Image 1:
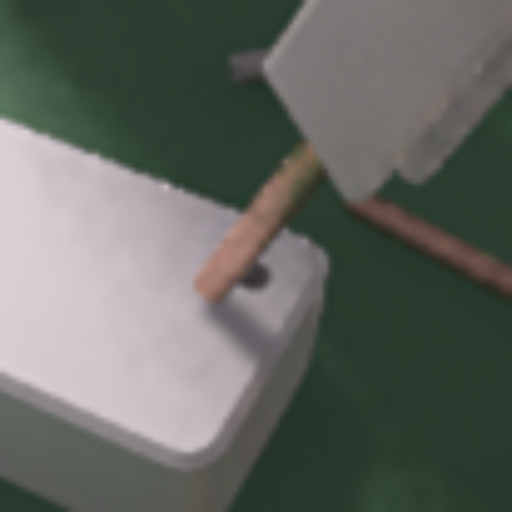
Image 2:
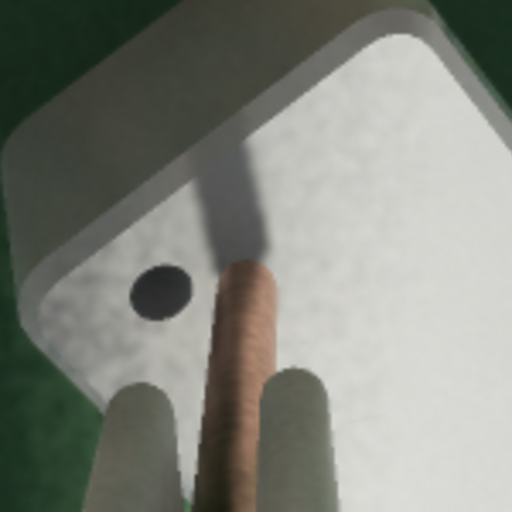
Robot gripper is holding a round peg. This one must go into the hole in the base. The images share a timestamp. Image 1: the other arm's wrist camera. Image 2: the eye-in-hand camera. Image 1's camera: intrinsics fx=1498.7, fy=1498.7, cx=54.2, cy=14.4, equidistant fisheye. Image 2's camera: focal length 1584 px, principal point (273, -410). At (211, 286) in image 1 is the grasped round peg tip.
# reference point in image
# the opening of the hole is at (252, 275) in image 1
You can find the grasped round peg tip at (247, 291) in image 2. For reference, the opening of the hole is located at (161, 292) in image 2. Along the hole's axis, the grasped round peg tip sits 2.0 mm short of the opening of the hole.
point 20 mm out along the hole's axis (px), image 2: (206, 469)
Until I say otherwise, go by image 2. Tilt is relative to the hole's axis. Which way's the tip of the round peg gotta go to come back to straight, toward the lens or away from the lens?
Toward
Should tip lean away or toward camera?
toward
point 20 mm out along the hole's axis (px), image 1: (267, 173)
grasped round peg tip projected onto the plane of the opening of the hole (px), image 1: (209, 295)
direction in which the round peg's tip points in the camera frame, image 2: [0.01, 0.04, 1.00]
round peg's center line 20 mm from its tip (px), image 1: (276, 206)
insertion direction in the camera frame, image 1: [0.00, 0.77, 0.63]
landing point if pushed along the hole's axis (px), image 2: (242, 275)
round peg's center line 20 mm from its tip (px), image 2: (239, 402)
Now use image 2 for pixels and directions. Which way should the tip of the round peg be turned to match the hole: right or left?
Left
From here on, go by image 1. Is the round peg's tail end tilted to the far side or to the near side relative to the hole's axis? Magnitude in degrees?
near side, 5°
